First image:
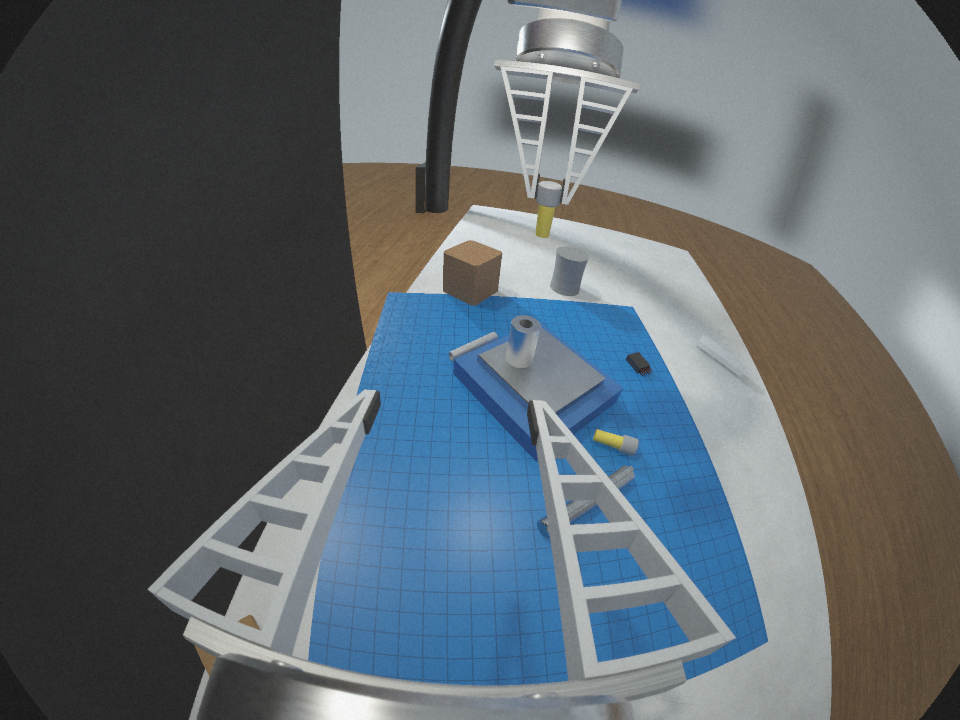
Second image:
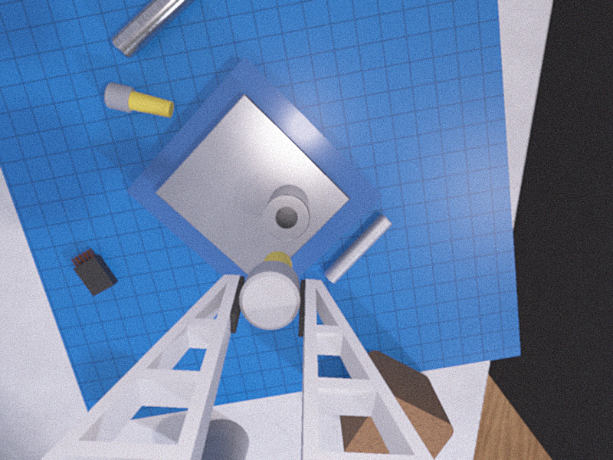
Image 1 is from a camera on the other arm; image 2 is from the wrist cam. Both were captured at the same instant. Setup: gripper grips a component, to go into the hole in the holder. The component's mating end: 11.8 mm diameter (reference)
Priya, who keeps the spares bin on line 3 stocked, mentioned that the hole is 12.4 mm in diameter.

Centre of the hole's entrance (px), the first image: [526, 323]
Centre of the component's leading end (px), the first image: [542, 234]
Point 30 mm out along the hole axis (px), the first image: [531, 294]
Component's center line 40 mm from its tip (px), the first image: [550, 185]
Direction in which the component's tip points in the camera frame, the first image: [-0.06, 0.68, 0.73]
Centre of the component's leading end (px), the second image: [277, 265]
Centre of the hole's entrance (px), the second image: [286, 217]
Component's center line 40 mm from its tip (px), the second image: [269, 301]
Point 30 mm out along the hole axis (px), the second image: [284, 230]
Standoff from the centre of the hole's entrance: 83.8 mm
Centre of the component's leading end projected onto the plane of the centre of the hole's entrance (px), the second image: [286, 217]
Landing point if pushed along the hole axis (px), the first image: [525, 323]
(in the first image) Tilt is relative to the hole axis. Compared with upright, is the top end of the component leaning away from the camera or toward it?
toward
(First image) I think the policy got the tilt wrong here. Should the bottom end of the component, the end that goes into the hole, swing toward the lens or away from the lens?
toward
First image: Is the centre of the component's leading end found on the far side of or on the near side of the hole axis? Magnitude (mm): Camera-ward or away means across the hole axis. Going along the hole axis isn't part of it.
Near side, 0.2 mm
